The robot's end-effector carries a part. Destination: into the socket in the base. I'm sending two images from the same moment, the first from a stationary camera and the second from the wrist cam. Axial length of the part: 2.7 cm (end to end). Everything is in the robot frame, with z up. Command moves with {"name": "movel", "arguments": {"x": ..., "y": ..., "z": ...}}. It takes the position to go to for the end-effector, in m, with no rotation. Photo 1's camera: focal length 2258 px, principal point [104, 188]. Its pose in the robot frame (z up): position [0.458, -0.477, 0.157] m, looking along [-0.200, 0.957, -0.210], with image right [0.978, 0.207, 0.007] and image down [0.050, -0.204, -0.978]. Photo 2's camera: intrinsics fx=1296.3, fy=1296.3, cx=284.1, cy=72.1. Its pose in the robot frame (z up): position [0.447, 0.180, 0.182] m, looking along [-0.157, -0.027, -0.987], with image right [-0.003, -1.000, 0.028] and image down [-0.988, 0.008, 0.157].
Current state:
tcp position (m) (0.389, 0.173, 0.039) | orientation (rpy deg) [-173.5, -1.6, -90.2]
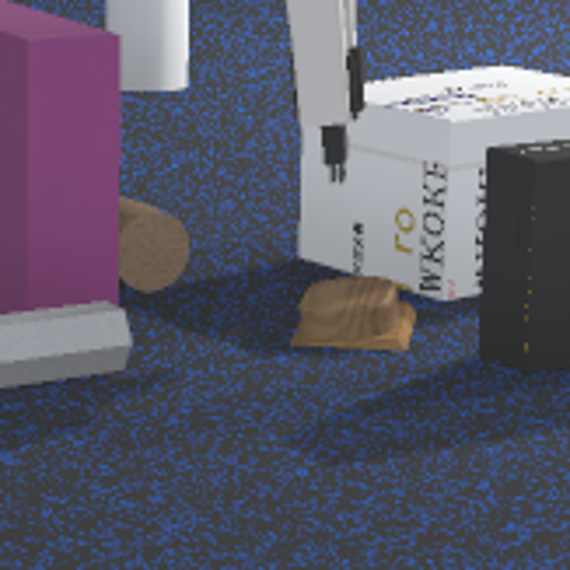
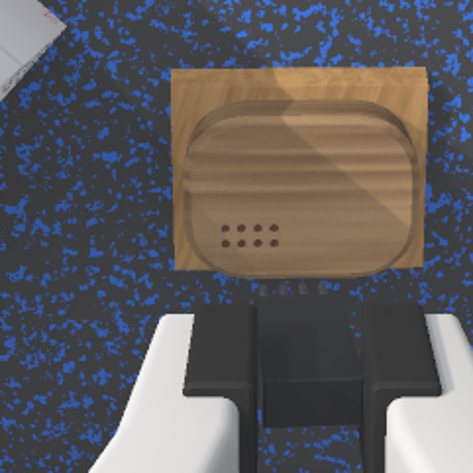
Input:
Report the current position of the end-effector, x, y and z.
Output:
(0.389, 0.173, 0.039)

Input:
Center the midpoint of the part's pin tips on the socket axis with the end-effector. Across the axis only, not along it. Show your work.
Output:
Now at (0.389, 0.173, 0.039)
Move by (-0.006, 0.006, -0.001)
x: 0.389 - 0.006 = 0.383
y: 0.173 + 0.006 = 0.179
z: 0.039 - 0.001 = 0.038
Answer: {"name": "movel", "arguments": {"x": 0.383, "y": 0.179, "z": 0.038}}
